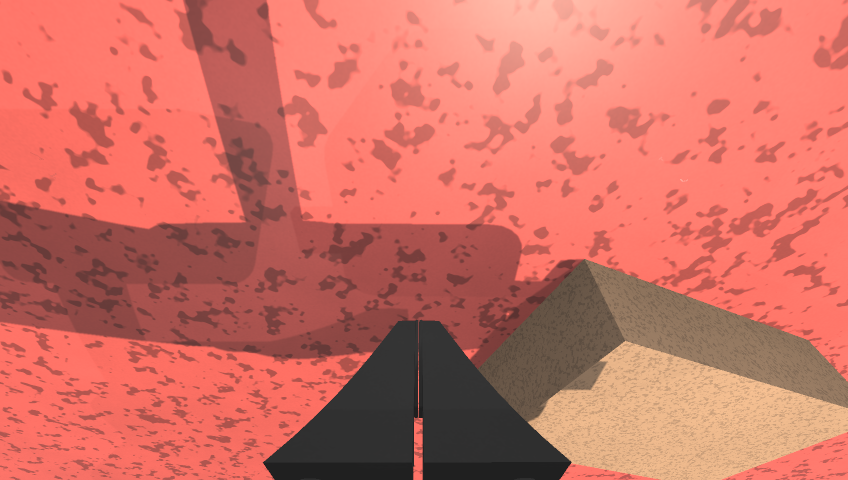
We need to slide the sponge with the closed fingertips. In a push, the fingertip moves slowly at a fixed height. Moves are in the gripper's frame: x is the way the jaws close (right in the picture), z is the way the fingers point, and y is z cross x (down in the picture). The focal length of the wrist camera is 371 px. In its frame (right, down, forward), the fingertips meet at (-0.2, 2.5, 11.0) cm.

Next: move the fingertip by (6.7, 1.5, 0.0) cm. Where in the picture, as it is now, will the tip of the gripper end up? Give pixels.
(626, 355)

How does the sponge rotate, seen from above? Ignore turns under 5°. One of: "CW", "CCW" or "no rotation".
CW
